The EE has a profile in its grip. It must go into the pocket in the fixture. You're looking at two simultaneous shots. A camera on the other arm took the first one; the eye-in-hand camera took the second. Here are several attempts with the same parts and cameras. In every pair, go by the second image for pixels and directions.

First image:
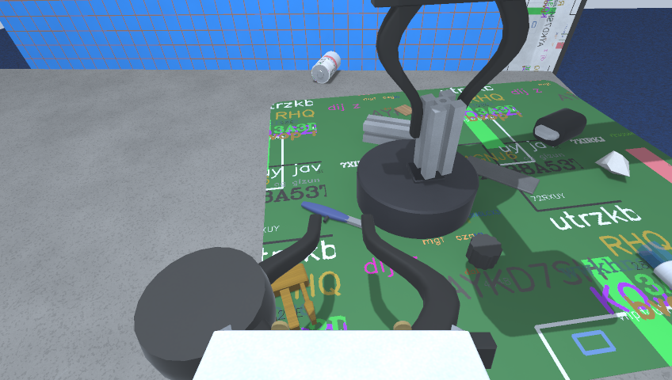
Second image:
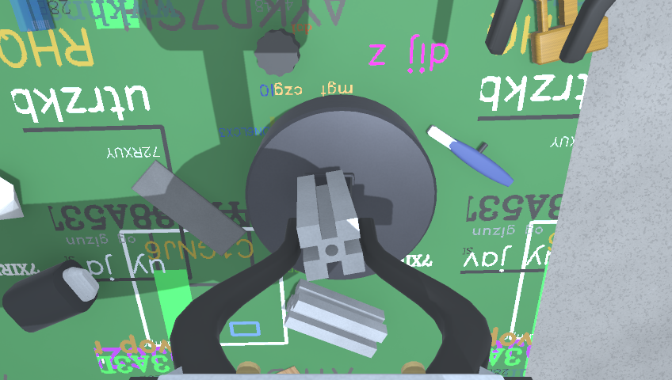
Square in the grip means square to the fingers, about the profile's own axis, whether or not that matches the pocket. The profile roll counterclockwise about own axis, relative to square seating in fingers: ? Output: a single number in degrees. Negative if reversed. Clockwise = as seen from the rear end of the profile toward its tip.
+9
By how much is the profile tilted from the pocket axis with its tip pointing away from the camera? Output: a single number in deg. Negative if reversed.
+6
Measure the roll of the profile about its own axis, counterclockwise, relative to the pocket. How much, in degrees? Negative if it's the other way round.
+9
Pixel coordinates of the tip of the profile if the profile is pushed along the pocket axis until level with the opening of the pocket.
(323, 189)

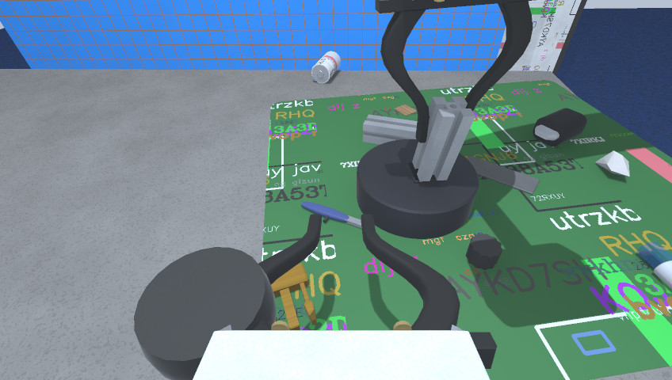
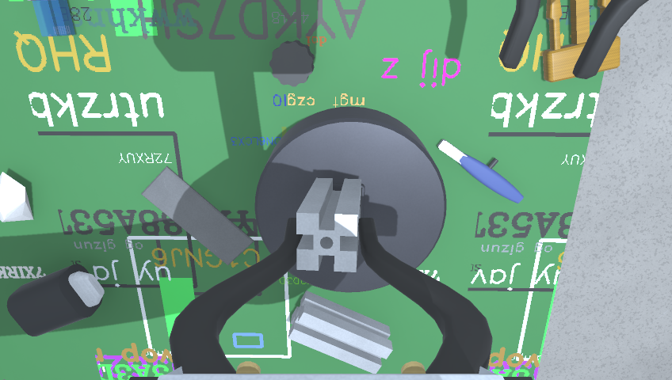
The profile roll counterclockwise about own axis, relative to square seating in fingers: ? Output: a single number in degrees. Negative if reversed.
0
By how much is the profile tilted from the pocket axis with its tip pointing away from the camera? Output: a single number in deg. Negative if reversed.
+8
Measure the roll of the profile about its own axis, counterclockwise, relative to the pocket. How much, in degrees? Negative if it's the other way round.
+1
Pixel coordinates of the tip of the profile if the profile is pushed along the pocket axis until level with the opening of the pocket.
(338, 196)

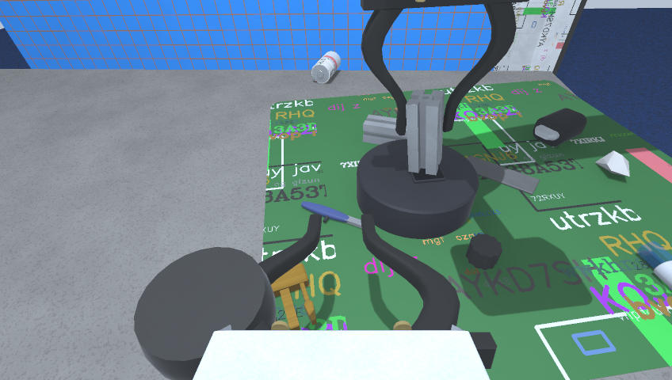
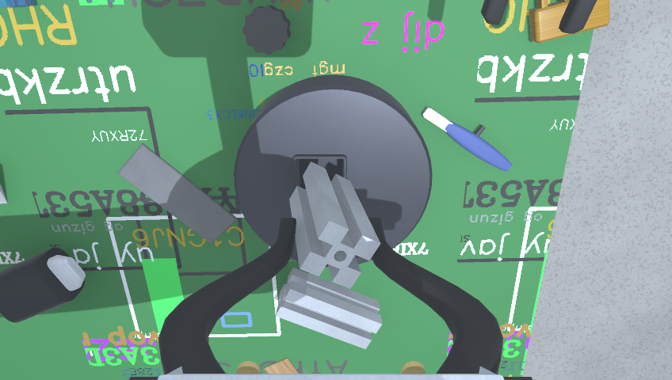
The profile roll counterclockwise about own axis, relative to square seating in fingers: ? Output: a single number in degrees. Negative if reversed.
-30
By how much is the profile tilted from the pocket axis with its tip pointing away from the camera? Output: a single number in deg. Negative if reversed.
+1
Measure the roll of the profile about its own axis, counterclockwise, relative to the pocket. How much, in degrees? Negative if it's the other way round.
-30
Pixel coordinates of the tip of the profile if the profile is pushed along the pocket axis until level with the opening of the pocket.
(319, 187)

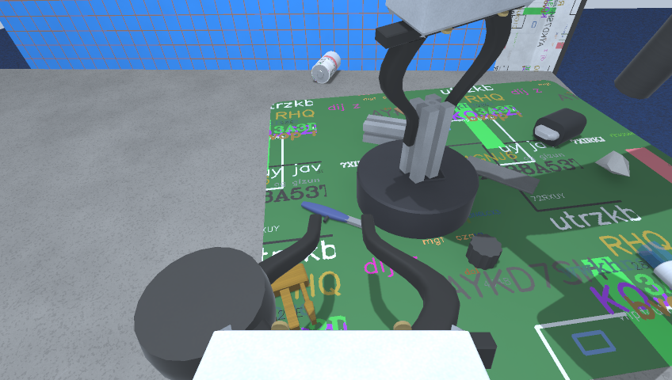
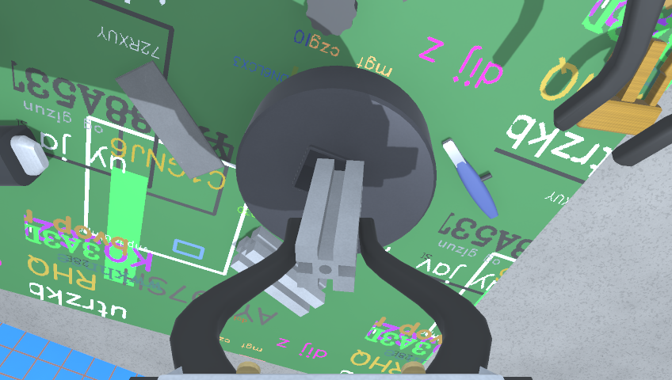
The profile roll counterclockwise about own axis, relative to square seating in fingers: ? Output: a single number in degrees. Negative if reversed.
0
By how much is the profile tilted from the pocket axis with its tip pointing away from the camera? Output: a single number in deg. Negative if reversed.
0
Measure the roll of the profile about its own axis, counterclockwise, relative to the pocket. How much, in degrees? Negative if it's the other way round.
+21
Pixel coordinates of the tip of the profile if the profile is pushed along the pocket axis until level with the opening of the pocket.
(340, 178)
